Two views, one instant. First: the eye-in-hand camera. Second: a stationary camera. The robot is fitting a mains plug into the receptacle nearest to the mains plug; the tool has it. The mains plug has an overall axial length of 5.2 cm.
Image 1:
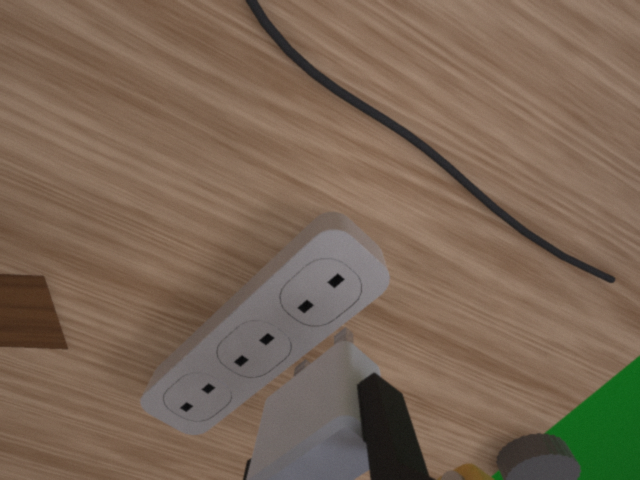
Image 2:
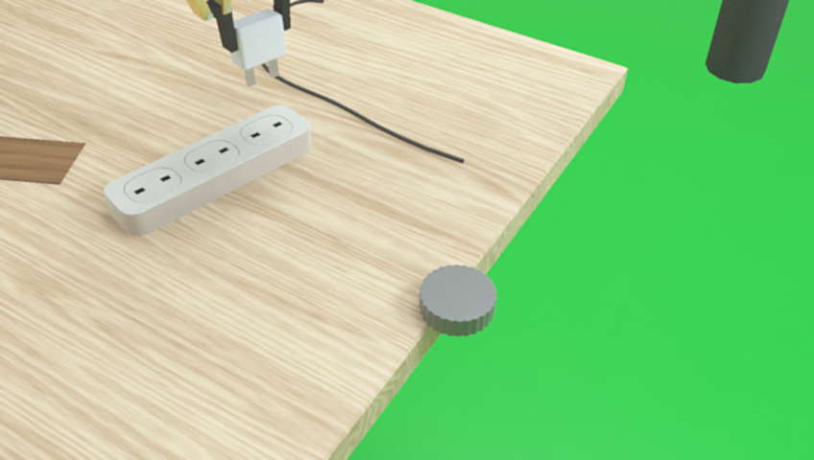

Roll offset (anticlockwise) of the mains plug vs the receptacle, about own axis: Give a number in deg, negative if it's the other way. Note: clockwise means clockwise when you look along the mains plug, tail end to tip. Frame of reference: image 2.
0
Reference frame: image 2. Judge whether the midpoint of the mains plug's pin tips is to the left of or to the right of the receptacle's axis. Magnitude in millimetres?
right, 2 mm
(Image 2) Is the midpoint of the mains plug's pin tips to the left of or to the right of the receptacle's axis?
right
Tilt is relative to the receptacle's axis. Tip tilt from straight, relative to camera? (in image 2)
6° toward the camera.
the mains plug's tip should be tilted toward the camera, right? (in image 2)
no
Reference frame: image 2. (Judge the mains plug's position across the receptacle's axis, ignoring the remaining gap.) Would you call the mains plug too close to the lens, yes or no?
No
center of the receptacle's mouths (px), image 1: (320, 293)
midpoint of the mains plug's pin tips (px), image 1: (323, 350)
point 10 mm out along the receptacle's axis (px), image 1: (320, 306)
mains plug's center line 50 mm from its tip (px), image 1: (315, 470)
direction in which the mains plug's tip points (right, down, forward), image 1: [0.05, -0.37, 0.93]
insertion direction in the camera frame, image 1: [0.00, -0.45, 0.89]
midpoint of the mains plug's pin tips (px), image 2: (263, 80)
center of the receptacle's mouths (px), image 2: (266, 129)
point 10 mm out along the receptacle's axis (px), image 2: (265, 119)
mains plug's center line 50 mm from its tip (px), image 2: (253, 20)
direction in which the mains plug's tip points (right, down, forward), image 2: [0.03, 0.78, 0.62]
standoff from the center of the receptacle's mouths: 45 mm
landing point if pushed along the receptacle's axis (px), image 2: (268, 126)
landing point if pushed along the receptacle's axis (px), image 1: (322, 286)
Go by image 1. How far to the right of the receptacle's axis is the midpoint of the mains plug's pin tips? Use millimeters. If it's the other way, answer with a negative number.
1
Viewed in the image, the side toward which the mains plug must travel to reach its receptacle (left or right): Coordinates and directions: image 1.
Left
